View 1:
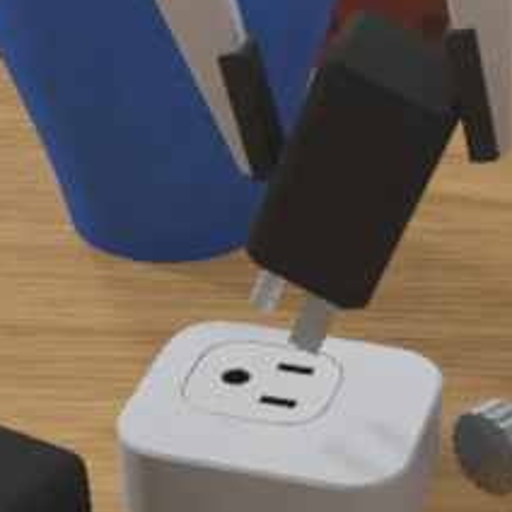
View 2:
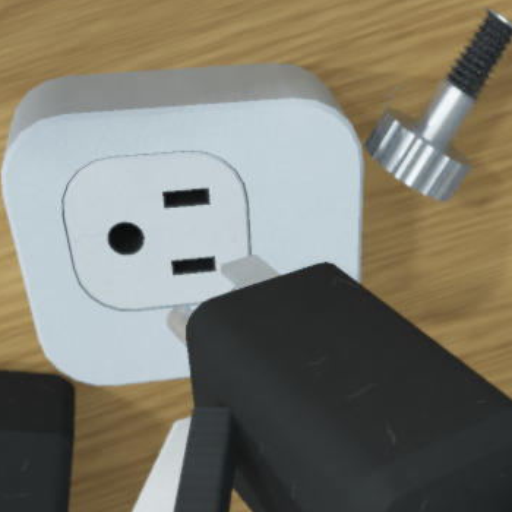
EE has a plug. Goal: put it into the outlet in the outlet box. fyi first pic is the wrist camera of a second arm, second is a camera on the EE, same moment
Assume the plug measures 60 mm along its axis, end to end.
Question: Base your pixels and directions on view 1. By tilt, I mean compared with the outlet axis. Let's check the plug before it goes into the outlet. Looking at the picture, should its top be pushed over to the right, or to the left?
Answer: Left
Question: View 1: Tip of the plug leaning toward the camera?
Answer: No
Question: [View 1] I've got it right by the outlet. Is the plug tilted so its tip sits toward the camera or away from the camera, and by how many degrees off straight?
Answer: Tip away from the camera, 8°
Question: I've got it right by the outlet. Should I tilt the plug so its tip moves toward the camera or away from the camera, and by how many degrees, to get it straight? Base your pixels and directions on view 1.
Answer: Tip toward the camera, 8°
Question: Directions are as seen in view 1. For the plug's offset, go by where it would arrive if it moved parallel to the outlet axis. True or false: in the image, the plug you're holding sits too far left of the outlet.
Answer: False
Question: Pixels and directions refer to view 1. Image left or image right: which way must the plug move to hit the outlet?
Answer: Image left
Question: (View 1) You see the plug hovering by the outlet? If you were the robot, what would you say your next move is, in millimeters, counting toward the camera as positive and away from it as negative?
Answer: -6 mm
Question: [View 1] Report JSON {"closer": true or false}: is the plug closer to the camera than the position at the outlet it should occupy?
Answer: {"closer": true}
